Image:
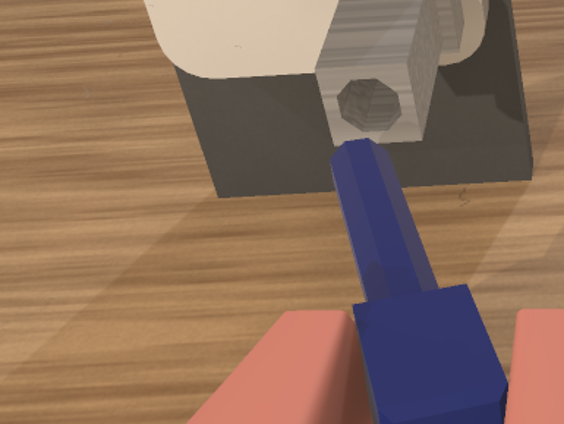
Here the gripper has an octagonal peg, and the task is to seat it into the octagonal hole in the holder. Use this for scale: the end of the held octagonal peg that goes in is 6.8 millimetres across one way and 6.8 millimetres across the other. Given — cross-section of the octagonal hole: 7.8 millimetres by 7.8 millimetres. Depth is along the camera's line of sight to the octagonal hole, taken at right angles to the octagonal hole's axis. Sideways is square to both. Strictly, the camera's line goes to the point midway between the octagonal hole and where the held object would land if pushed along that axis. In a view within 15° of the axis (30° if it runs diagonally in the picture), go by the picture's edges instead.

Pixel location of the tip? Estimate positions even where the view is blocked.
(359, 164)
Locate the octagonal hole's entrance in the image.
(369, 105)
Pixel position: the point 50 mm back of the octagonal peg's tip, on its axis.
(429, 382)
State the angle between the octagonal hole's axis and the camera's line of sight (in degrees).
34 degrees
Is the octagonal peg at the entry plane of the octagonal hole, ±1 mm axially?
No
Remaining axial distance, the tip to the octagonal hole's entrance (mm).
12 mm
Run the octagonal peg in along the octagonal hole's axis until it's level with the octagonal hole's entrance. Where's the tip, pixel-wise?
(374, 110)
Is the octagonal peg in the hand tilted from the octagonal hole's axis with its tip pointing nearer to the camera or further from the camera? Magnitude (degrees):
Further, 16 degrees
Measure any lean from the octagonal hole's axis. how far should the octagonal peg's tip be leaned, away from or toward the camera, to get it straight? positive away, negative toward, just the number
-16°
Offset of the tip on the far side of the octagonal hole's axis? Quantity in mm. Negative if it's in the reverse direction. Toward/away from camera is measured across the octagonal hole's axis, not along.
0
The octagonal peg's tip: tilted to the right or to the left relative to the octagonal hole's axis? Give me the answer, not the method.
Left
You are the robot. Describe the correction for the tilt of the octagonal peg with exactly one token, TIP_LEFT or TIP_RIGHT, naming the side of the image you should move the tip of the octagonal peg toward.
TIP_RIGHT
